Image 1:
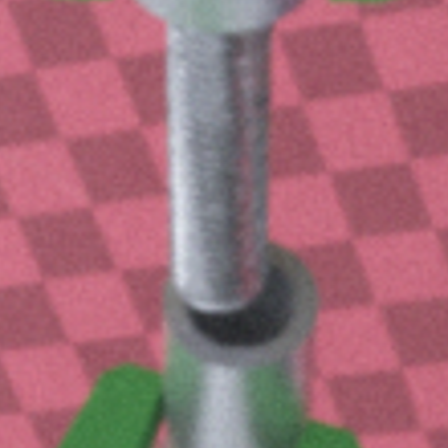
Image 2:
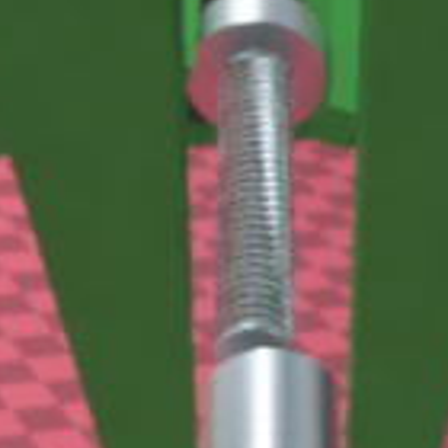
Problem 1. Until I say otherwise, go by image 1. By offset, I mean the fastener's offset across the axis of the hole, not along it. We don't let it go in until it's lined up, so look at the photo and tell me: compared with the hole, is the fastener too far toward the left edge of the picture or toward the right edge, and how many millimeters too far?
Toward the left edge, 1.4 mm

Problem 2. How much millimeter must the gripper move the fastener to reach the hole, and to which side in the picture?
1.4 mm to the right

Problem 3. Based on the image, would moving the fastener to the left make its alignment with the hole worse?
Yes
